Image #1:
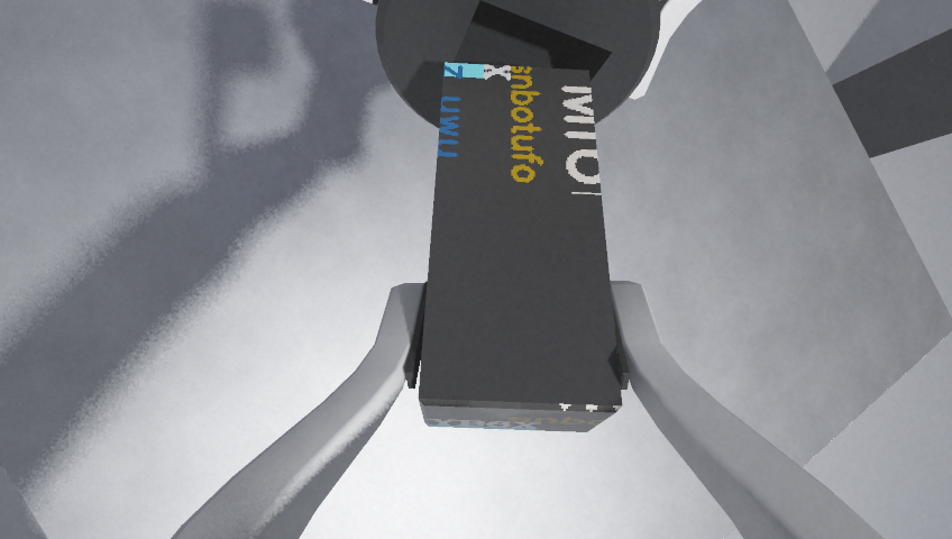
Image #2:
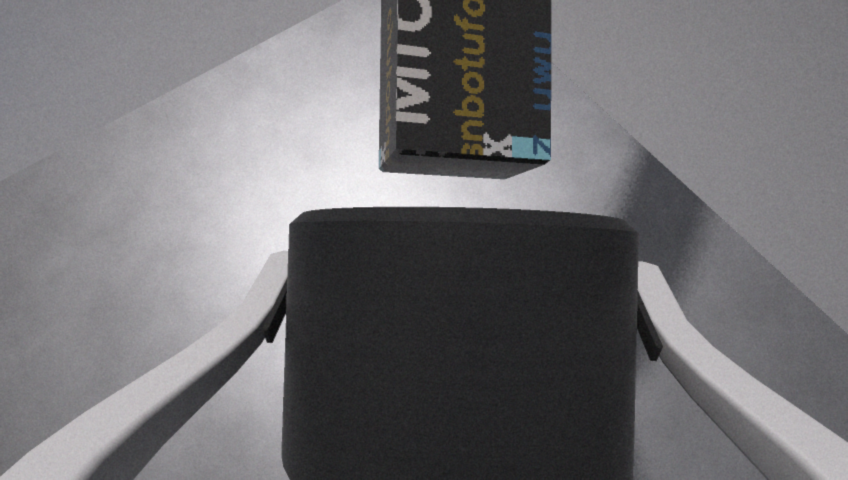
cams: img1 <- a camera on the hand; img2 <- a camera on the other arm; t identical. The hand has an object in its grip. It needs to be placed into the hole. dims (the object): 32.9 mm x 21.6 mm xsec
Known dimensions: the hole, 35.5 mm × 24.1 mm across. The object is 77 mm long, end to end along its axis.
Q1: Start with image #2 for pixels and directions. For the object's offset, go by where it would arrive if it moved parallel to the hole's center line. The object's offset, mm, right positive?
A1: 3 mm

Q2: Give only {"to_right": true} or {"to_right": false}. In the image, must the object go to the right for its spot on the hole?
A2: {"to_right": false}

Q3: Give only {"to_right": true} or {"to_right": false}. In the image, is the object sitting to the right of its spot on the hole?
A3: {"to_right": true}

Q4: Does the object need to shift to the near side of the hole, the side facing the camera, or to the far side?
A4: near

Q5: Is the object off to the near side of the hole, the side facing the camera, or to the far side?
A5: far
